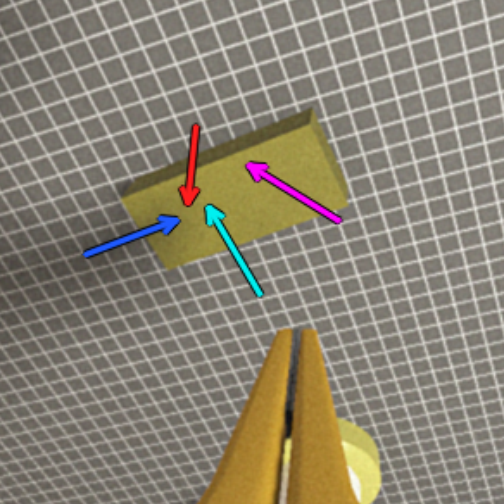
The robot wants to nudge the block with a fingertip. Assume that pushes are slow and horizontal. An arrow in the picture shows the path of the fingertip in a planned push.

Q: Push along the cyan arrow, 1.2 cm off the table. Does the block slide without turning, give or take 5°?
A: No.
